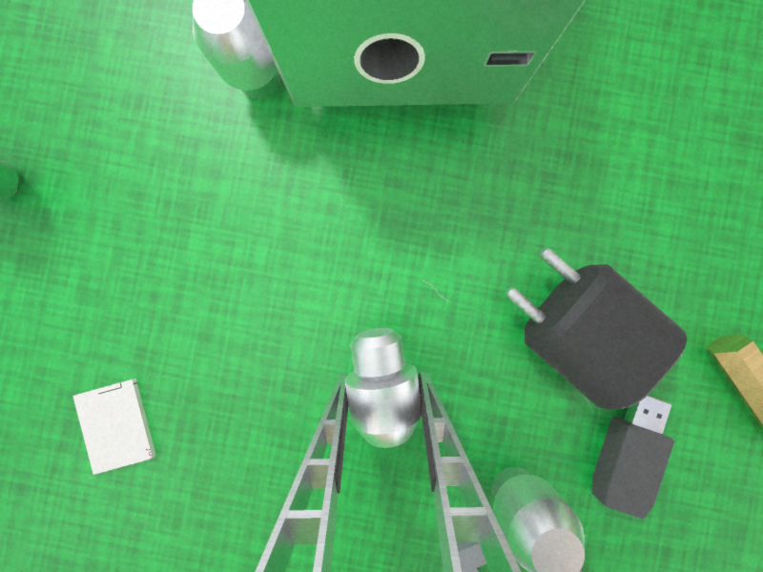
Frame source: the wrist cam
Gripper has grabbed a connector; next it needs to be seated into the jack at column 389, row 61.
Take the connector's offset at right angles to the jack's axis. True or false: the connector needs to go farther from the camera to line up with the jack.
False
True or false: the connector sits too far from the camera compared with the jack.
True
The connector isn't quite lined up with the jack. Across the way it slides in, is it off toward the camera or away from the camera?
away
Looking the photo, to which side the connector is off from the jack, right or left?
Left
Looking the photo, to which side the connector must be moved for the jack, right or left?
Right
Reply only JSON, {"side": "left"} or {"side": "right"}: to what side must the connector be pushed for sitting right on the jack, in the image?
{"side": "right"}
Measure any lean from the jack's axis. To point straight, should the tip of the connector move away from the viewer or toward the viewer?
away
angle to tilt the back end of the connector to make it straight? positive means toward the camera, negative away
+7°
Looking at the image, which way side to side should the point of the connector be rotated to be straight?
Right
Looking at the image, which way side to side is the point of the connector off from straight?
Left
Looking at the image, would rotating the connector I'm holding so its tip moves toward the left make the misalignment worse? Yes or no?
Yes
